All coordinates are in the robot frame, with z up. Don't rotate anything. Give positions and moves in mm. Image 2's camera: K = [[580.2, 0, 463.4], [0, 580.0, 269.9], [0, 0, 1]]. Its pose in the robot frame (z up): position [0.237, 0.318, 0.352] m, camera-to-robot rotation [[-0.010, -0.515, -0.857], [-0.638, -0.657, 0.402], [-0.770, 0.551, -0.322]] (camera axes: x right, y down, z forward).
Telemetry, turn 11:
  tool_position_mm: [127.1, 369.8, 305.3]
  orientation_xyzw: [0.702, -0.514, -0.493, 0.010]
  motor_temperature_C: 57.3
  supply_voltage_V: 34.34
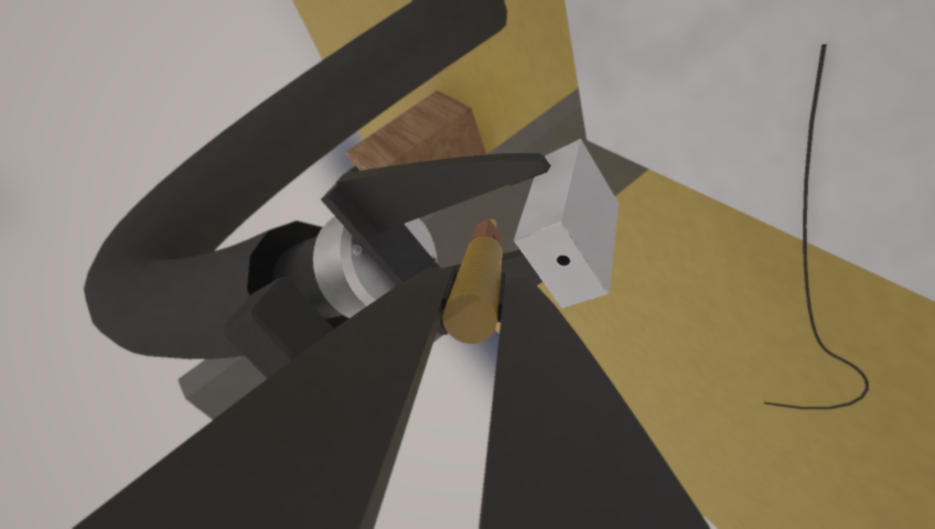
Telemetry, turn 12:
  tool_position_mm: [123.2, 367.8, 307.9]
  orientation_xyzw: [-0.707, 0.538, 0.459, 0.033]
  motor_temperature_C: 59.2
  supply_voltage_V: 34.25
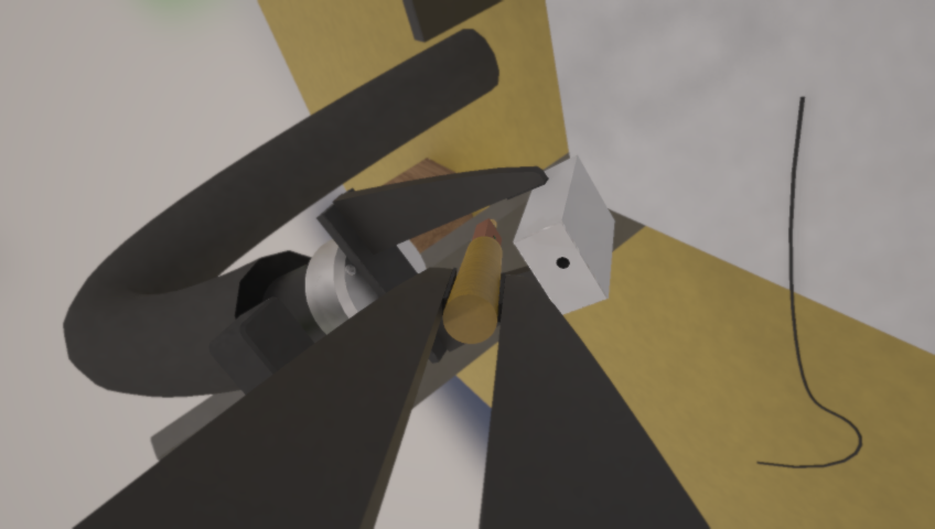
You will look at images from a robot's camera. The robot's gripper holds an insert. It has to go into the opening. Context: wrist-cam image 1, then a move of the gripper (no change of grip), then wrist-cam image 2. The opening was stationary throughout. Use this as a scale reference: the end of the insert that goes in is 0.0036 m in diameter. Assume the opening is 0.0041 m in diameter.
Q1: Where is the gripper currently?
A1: [123.2, 367.8, 307.9]
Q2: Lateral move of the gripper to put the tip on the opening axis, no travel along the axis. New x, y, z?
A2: [116.2, 347.0, 297.5]
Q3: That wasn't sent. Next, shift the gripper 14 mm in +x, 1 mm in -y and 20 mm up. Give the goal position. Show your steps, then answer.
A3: Now at [123.2, 367.8, 307.9]
Move by [14.0, -1.0, 20.0]
x: 123.2 + 14.0 = 137.2
y: 367.8 - 1.0 = 366.8
z: 307.9 + 20.0 = 327.9
=> [137.2, 366.8, 327.9]
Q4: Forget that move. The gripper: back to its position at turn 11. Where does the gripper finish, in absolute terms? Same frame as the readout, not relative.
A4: [127.1, 369.8, 305.3]
